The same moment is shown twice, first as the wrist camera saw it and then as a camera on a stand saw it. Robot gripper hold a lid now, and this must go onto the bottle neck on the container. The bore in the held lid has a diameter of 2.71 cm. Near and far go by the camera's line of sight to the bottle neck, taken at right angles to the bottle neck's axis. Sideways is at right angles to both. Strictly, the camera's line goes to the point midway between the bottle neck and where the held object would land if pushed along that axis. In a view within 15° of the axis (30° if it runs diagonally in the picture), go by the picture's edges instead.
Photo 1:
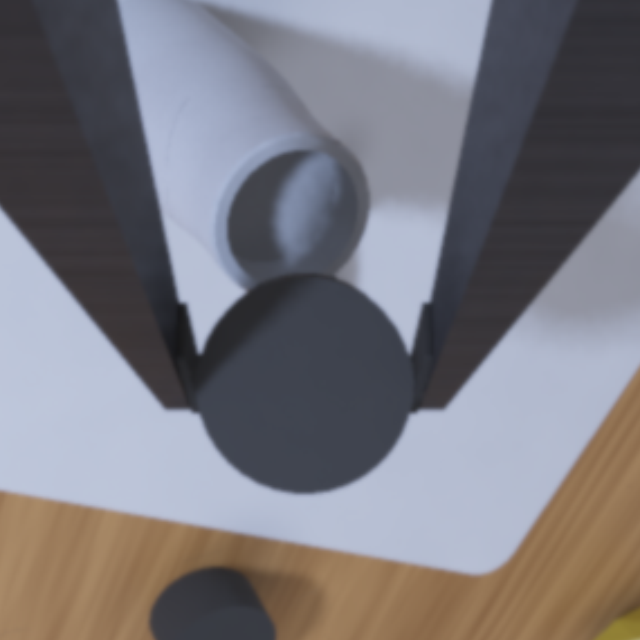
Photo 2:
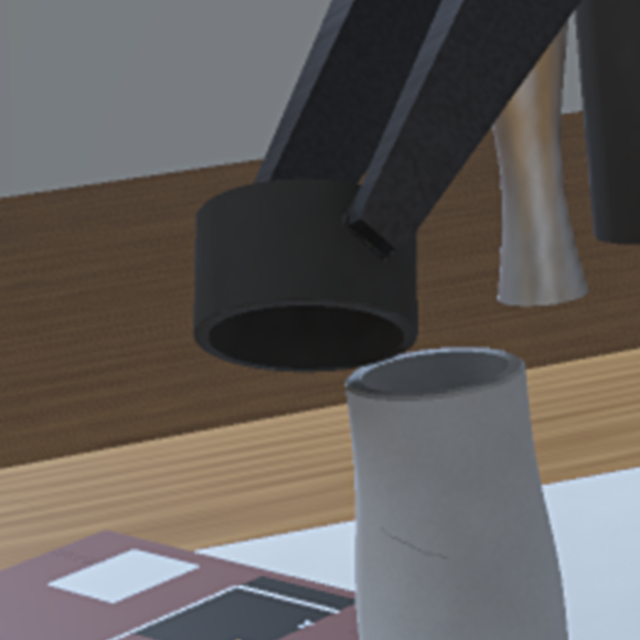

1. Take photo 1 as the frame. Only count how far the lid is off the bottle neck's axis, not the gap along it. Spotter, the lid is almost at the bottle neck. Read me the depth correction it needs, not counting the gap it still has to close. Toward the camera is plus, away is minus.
+15.7 mm
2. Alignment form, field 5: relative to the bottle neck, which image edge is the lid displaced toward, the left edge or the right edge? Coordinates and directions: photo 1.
Left edge
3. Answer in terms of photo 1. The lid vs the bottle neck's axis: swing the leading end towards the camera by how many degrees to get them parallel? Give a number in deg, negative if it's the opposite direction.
33
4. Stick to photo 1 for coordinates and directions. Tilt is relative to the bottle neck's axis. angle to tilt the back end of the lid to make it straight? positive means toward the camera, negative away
-33°
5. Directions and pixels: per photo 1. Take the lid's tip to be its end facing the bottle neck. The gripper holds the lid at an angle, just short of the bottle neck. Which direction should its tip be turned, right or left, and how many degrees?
Left, 2 degrees
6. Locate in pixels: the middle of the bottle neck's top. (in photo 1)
x=293, y=220
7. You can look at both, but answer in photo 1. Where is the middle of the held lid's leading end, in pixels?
x=304, y=373
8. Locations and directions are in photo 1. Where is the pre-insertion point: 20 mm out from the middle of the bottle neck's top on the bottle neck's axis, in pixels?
x=348, y=277
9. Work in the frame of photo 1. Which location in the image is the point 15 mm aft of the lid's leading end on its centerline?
x=304, y=386
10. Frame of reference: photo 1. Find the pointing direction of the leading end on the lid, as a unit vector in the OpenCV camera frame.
[0.00, -0.26, 0.97]
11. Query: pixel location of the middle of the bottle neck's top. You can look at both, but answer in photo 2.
x=435, y=371
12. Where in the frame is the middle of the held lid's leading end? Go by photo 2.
x=306, y=338
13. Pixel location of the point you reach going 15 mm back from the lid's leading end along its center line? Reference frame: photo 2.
x=306, y=237
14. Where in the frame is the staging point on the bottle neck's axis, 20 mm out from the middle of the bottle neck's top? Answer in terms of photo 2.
x=420, y=237
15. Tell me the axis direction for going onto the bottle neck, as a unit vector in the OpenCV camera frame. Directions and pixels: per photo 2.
[0.09, 0.97, 0.23]
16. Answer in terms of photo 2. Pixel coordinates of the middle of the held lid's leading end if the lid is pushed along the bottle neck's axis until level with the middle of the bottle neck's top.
x=314, y=407
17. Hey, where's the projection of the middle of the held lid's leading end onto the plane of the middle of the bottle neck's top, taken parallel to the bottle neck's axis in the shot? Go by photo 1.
x=280, y=343
